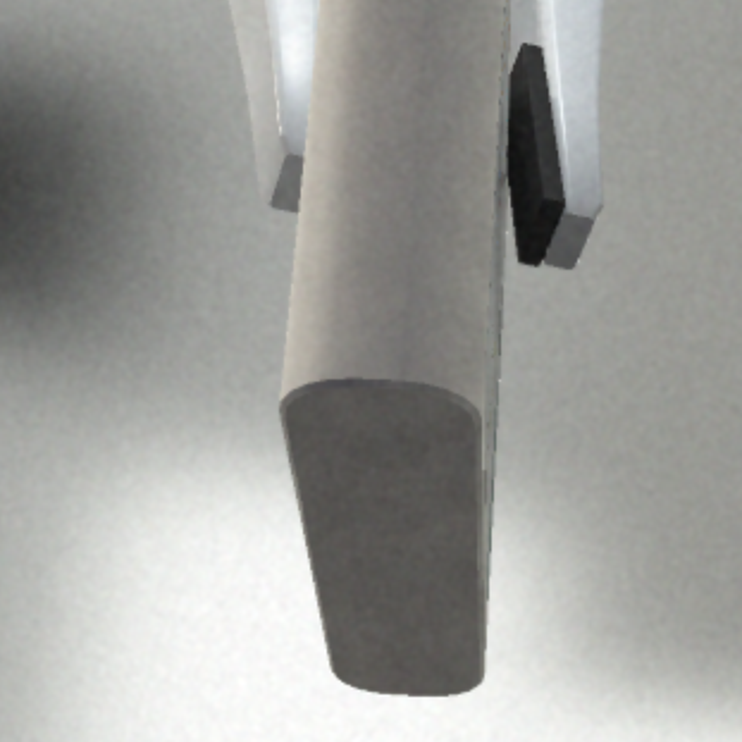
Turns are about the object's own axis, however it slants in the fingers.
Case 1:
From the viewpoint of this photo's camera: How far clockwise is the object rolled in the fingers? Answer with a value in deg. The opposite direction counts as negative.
-18
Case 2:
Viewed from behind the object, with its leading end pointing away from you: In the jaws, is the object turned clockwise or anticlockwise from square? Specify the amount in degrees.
Clockwise, 18°
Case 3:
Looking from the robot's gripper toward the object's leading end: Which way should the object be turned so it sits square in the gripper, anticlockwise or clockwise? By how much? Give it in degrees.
Anticlockwise, 18°
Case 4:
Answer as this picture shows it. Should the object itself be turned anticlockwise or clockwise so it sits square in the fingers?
Clockwise
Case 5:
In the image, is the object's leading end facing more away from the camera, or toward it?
Toward
